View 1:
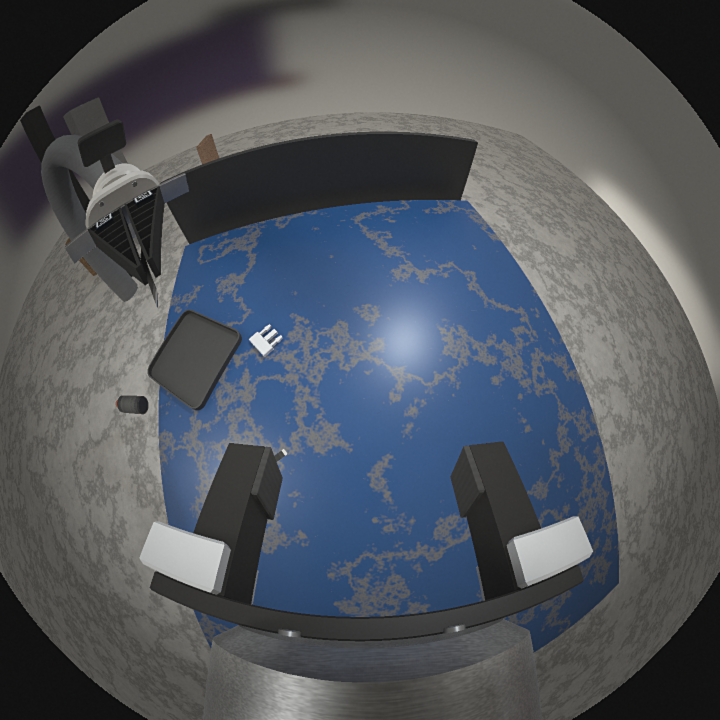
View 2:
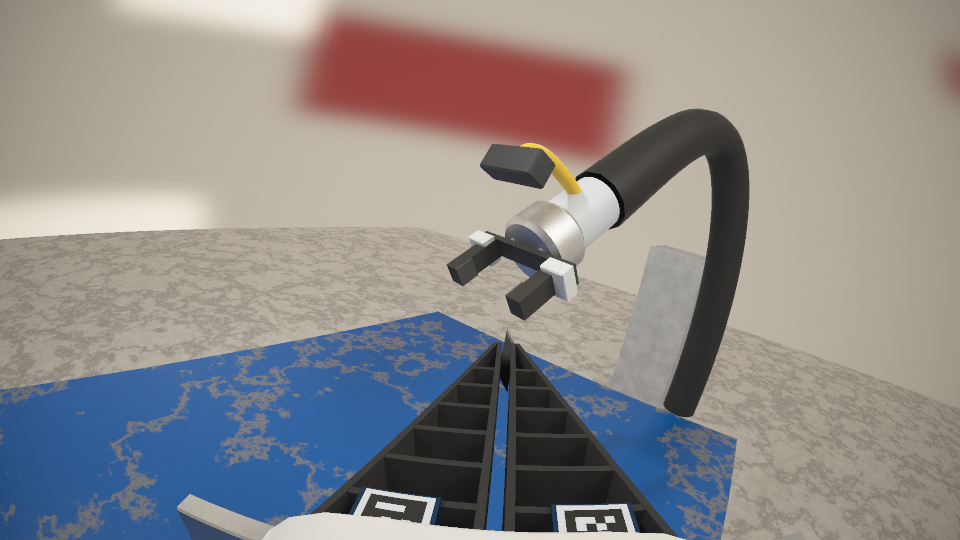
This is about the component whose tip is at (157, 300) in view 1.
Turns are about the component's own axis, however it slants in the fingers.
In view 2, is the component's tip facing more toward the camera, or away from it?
away
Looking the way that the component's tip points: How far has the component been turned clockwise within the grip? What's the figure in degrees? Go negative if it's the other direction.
-29
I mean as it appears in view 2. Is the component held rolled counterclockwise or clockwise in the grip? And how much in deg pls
counterclockwise, 29°
